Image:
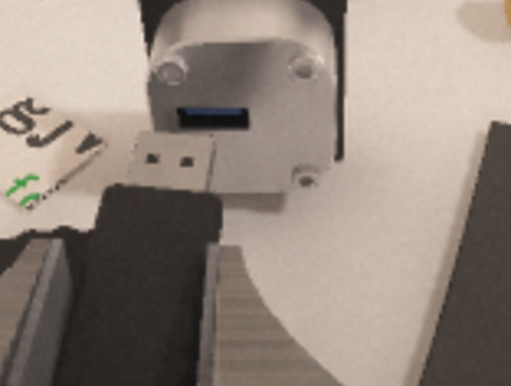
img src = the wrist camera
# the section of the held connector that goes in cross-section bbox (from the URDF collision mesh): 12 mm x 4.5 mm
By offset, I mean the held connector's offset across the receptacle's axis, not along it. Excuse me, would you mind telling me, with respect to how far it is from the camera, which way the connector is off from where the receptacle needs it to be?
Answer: Too near the camera
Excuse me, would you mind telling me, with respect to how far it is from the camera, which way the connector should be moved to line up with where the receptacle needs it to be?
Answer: Farther from the camera
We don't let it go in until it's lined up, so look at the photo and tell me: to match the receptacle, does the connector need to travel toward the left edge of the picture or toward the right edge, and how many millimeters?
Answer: Toward the right edge, 5.2 mm
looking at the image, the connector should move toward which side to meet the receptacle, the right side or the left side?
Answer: the right side
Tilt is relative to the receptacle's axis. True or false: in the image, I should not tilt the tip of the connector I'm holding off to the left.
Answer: False
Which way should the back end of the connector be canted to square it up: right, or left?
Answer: It should be canted right.
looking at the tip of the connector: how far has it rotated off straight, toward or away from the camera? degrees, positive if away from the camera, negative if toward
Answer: -6°
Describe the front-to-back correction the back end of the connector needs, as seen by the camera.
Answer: Leaning toward the camera
